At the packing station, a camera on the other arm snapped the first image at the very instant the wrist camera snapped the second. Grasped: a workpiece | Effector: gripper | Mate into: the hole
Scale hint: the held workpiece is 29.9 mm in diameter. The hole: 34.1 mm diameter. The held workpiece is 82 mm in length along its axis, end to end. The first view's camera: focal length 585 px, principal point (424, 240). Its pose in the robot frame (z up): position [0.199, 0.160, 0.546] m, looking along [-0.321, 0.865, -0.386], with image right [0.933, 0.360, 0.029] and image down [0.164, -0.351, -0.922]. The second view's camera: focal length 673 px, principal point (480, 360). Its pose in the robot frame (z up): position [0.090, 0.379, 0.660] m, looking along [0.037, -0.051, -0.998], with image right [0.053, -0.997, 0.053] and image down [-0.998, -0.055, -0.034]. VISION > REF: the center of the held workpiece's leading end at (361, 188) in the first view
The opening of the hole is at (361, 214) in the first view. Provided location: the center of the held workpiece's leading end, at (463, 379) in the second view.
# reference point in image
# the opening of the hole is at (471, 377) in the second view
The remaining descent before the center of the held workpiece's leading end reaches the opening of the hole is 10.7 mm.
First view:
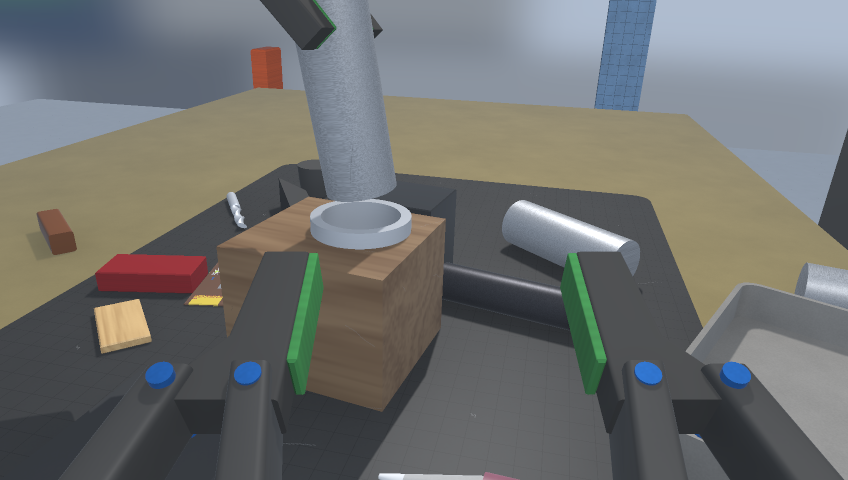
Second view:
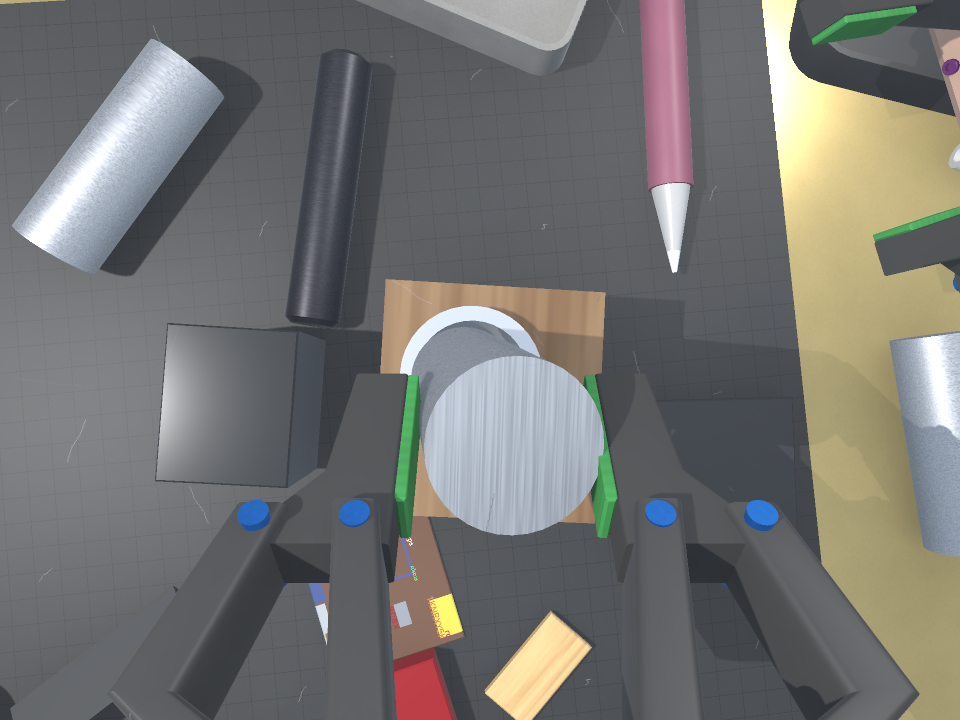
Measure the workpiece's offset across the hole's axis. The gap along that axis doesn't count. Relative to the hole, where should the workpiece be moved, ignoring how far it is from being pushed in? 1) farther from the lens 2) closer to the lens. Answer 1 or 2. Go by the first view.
2
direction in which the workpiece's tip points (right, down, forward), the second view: [-0.13, -0.11, 0.99]
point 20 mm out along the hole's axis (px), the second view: (474, 376)
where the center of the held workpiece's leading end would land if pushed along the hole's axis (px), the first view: (362, 212)
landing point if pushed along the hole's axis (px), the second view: (462, 379)
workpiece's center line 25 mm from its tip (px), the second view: (474, 393)

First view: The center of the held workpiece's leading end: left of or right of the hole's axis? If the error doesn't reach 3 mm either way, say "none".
none
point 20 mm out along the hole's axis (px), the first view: (360, 169)

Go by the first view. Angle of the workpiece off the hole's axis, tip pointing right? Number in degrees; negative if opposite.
+9

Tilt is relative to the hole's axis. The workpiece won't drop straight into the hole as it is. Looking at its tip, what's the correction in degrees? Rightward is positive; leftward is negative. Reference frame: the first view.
-9°

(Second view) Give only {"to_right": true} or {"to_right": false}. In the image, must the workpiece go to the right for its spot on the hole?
{"to_right": true}

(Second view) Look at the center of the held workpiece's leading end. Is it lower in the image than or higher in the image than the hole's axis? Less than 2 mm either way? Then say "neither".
neither

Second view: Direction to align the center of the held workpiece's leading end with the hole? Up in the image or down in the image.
up
